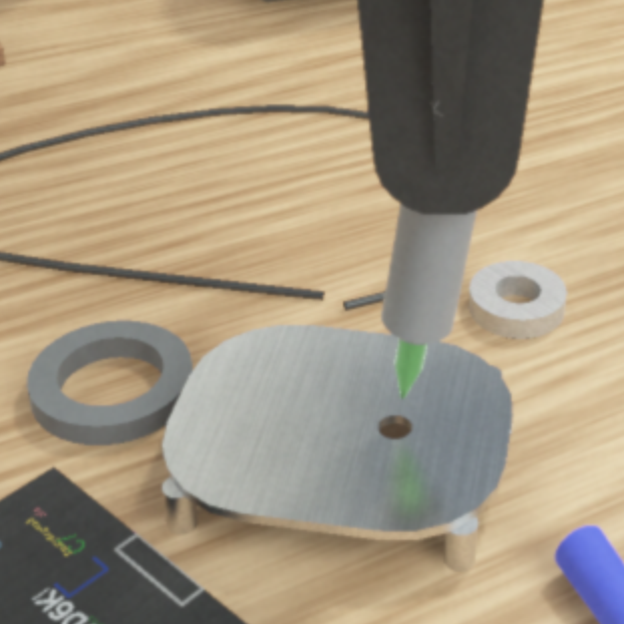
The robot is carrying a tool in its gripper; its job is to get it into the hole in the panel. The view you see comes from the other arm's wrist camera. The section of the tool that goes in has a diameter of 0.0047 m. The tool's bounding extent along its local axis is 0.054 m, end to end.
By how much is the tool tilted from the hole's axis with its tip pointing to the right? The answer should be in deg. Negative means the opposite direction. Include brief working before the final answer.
Tip at (402, 397)
30 mm back along its center line: (430, 250)
If it were straight, that would be at (405, 248)
The difference has a component of 24.6 px to the right
At about 6.56 px/mm, that's 24.6 / 6.56 = 3.8 mm
Its back end leans asin(3.8 / 30) = 7° that way, so its tip points to the left
Answer: -7
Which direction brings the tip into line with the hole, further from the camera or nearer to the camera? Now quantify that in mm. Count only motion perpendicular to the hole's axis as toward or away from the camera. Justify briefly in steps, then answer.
Tip at (402, 397), hole at (395, 427)
Gap along the axis ≈ 5.2 mm
Pushed straight in, it lands at (402, 421)
Its miss has a component of 6.0 px further from the camera
Scale that way ≈ 4.18 px/mm
Offset = 6.0 / 4.18 = 1.4 mm
Answer: nearer, 1.4 mm
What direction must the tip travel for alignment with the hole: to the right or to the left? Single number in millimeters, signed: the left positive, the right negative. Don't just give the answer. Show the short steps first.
Tip at (402, 397), hole at (395, 427)
Gap along the axis ≈ 5.2 mm
Pushed straight in, it lands at (402, 421)
Its miss has a component of 6.9 px to the right
Scale that way ≈ 6.04 px/mm
Offset = 6.9 / 6.04 = 1.1 mm
Answer: +1.1
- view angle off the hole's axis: 47°
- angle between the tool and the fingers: 8°
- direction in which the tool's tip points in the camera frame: [-0.17, 0.84, 0.52]
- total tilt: 7°
